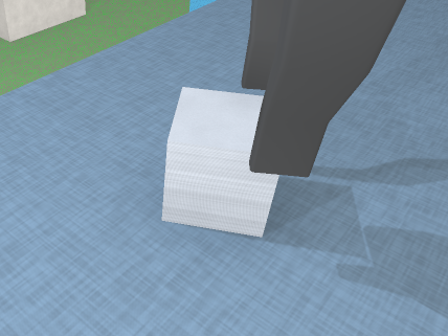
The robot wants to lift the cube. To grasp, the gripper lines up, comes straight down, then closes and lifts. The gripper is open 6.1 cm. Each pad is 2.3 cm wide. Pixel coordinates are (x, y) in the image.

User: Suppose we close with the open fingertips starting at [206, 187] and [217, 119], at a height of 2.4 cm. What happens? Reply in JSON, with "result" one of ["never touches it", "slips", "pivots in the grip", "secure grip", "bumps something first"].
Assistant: {"result": "bumps something first"}
